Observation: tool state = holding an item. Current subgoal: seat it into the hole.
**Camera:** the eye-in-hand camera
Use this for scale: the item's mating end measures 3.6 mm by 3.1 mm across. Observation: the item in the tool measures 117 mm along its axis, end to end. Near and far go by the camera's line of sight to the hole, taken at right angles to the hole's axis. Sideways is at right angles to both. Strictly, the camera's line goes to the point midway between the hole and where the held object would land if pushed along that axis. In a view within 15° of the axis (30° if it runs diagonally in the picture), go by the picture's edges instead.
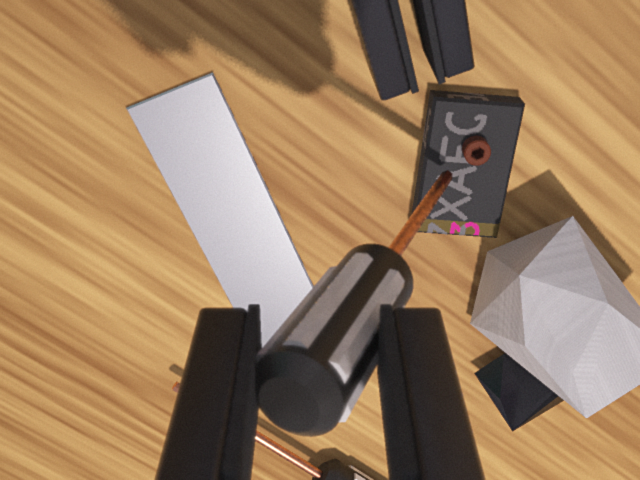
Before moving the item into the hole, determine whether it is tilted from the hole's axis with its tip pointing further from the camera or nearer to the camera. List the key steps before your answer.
Tip at (447, 175)
50 mm back along its center line: (400, 242)
If it were straight, that would be at (479, 256)
The difference has a component of 37.4 px nearer to the camera
At about 3.71 px/mm, that's 37.4 / 3.71 = 10.1 mm
Its rear end leans asin(10.1 / 50) = 12° that way, so its tip points further from the camera
Final answer: Further
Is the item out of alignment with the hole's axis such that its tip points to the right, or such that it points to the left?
Right
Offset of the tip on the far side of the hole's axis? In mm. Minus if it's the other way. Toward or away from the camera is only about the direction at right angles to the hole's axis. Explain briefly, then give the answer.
Tip at (447, 175), hole at (477, 153)
Gap along the axis ≈ 2.6 mm
Pushed straight in, it lands at (446, 172)
Its miss has a component of 3.4 px further from the camera
Scale that way ≈ 3.09 px/mm
Offset = 3.4 / 3.09 = 1.1 mm
Final answer: 1.1
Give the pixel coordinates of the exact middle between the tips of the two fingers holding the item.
(319, 338)
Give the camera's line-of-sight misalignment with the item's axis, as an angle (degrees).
23
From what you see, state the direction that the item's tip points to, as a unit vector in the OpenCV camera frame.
[0.37, -0.39, 0.84]
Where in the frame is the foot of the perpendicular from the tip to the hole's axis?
(479, 156)
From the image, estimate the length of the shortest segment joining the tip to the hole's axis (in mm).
10.7
